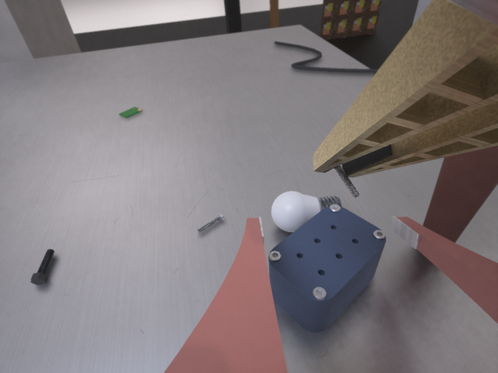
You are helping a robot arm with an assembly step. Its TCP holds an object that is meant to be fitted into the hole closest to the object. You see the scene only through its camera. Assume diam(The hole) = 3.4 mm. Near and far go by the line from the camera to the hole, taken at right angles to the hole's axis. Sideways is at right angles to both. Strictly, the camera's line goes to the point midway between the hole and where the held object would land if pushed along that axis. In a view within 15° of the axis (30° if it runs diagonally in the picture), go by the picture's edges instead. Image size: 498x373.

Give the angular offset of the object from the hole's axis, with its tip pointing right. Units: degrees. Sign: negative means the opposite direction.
+33
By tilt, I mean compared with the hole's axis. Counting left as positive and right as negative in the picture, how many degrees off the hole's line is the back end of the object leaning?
33°
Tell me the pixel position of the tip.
(356, 195)
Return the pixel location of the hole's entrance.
(339, 255)
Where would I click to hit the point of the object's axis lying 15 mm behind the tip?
(341, 172)
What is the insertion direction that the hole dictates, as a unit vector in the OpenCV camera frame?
[0.06, 0.76, 0.64]
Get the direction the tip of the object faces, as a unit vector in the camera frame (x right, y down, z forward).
[0.60, 0.68, 0.43]
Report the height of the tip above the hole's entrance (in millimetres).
44 mm
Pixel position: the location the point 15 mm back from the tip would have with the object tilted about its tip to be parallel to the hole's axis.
(362, 169)
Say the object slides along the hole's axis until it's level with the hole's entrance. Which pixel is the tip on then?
(343, 255)
